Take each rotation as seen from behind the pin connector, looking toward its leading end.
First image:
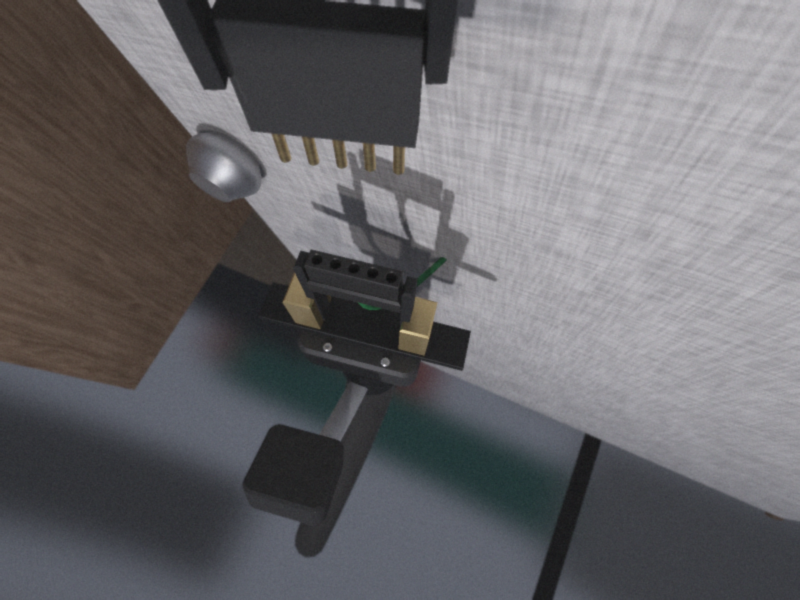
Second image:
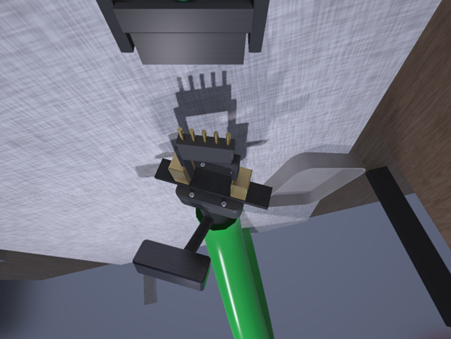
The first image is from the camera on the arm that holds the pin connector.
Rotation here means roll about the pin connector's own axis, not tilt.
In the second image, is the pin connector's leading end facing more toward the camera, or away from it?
Toward
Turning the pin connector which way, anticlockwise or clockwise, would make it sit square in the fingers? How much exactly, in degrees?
9° anticlockwise
